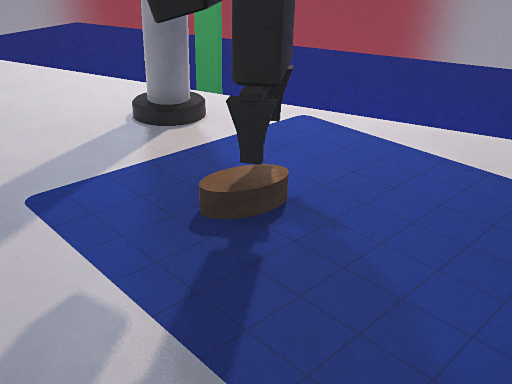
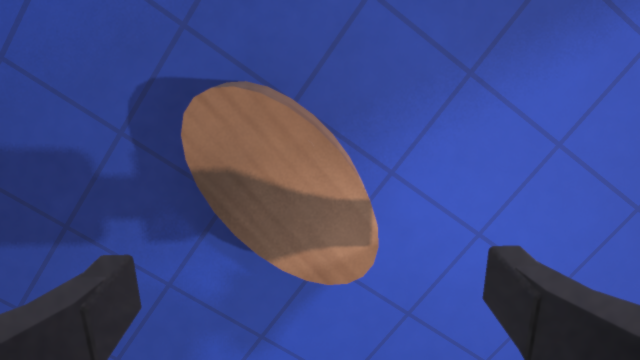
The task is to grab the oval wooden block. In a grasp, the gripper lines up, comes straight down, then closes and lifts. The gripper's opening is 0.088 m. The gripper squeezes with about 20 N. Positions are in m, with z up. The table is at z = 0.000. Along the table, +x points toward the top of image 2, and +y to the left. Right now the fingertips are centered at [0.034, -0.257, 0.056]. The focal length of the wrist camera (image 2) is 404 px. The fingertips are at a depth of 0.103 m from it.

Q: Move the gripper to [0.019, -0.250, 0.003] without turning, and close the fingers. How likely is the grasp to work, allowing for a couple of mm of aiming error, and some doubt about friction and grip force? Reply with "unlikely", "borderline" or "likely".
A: borderline
